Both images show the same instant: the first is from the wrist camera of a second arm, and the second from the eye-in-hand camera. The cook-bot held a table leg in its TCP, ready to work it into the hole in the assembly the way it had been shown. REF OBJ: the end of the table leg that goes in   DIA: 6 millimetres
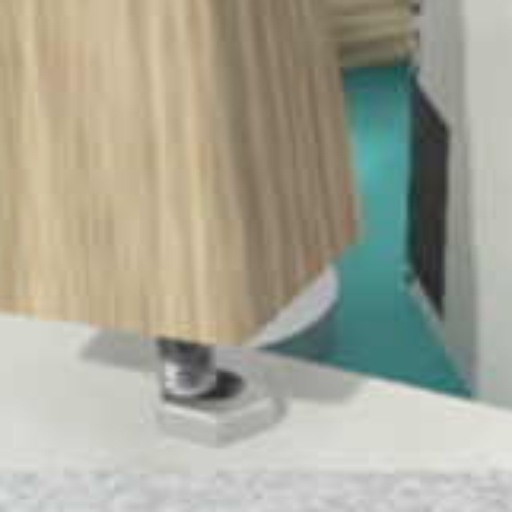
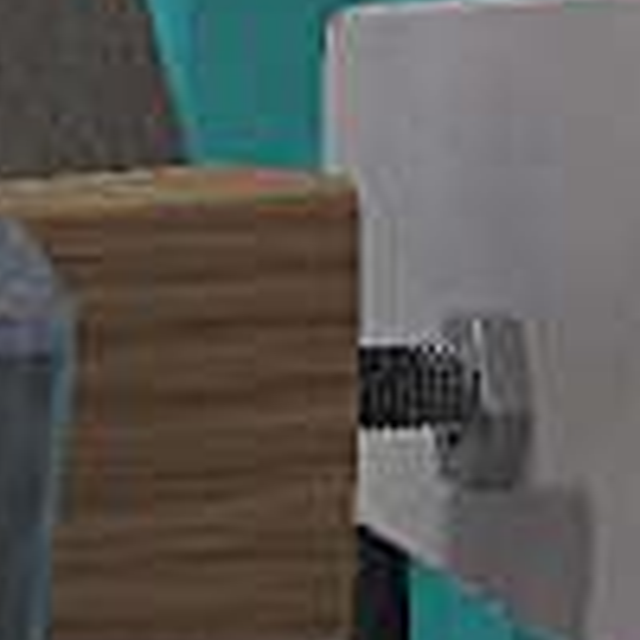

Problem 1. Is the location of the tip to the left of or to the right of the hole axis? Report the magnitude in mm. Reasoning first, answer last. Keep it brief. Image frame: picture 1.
Tip at [188, 383], hole at [214, 384]
Gap along the axis ≈ 0.4 mm
Pushed straight in, it lands at [188, 386]
Its miss has a component of 25.6 px left
Scale that way ≈ 9.49 px/mm
Offset = 25.6 / 9.49 = 2.7 mm
Final answer: 2.7 mm left
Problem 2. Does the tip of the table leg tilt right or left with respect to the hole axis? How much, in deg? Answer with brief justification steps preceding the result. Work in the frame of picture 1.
Tip at [188, 383]
30 mm back along its center line: [163, 117]
If it were straight, that would be at [185, 123]
The difference has a component of 21.9 px left
At about 9.92 px/mm, that's 21.9 / 9.92 = 2.2 mm
Its tail end leans asin(2.2 / 30) = 4° that way, so its tip points right
Final answer: 4° right
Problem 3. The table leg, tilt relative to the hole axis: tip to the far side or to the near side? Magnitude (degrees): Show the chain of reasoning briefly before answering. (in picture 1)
Tip at [188, 383]
30 mm back along its center line: [163, 117]
If it were straight, that would be at [185, 123]
The difference has a component of 7.7 px to the far side
At about 4.06 px/mm, that's 7.7 / 4.06 = 1.9 mm
Its tail end leans asin(1.9 / 30) = 4° that way, so its tip points to the near side
Final answer: 4° to the near side
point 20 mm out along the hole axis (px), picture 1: [213, 214]
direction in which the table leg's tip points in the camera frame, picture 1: [0.07, 0.94, 0.34]
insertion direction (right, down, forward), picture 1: [-0.01, 0.92, 0.40]
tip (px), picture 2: [460, 383]
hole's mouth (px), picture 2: [455, 400]
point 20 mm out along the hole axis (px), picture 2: [178, 405]
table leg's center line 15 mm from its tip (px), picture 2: [256, 394]
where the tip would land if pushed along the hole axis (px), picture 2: [466, 383]
